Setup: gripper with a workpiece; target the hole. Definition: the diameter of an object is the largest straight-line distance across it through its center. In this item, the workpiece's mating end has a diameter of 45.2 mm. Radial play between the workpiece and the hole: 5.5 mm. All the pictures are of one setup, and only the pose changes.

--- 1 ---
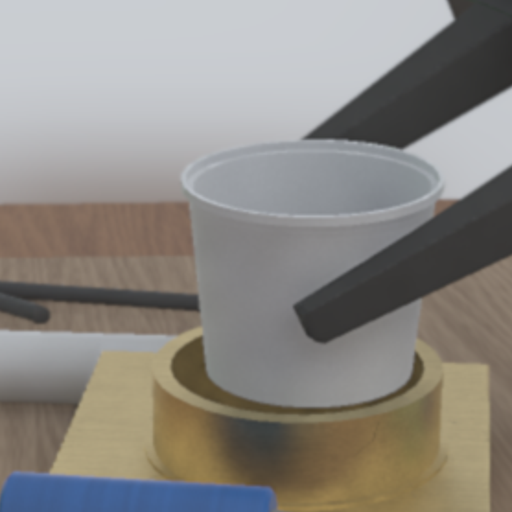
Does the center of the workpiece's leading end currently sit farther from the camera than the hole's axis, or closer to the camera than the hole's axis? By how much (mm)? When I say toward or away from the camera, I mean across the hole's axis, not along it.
2 mm closer

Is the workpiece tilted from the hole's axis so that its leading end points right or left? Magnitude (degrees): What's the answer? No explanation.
0.0°

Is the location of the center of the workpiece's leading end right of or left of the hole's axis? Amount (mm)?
3 mm right
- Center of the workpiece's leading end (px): (308, 367)

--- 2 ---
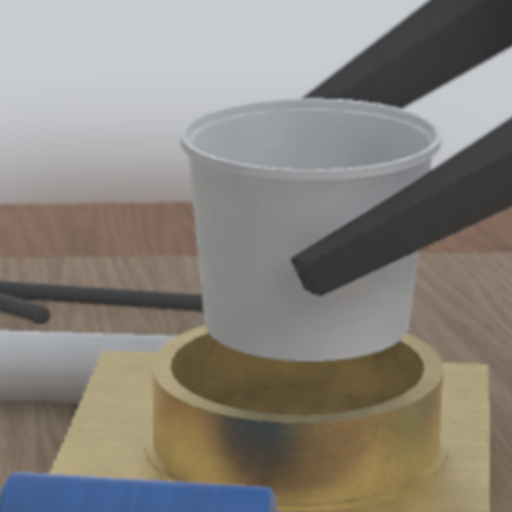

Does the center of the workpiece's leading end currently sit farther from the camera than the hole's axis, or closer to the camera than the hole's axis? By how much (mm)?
7 mm farther

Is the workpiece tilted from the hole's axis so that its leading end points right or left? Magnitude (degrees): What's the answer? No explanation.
0.2° left

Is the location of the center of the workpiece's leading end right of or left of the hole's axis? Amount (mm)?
2 mm right
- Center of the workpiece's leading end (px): (306, 323)
